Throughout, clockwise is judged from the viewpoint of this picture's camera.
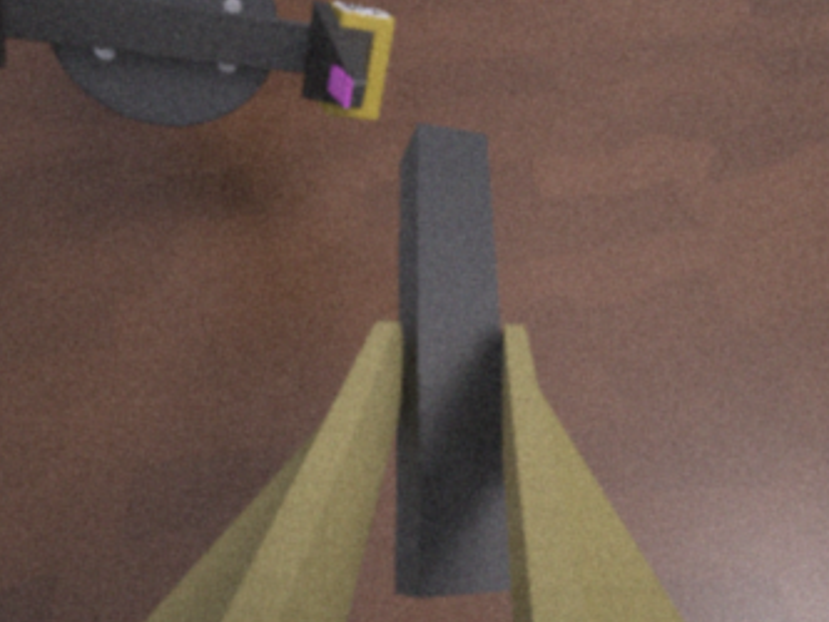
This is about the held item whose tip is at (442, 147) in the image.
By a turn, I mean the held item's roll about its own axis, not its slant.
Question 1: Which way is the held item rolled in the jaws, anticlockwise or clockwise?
Clockwise
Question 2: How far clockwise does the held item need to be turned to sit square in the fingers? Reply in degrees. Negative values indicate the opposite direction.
-20
